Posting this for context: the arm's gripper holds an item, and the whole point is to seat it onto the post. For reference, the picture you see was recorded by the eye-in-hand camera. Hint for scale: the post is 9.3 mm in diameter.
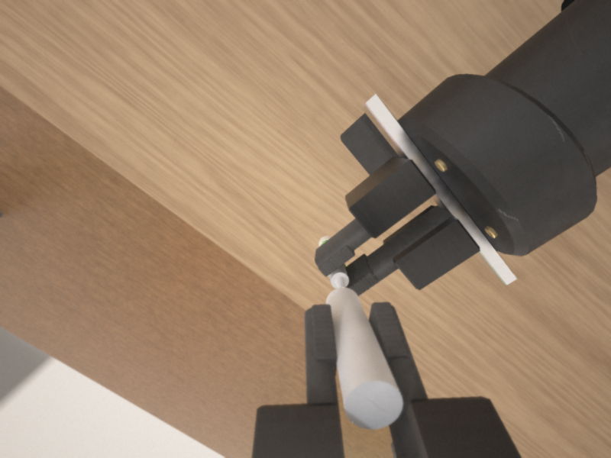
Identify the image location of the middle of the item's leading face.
(342, 302)

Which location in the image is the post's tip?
(343, 290)

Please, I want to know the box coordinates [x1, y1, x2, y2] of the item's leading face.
[325, 287, 358, 317]

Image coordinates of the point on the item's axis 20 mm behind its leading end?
(352, 333)

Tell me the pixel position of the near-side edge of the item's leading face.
(337, 287)

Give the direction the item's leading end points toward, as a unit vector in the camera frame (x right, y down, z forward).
[-0.02, -0.21, 0.98]

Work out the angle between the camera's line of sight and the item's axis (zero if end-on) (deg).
30

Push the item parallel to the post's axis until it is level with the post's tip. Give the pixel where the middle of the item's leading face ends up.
(338, 290)

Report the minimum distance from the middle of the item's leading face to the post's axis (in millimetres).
1.9
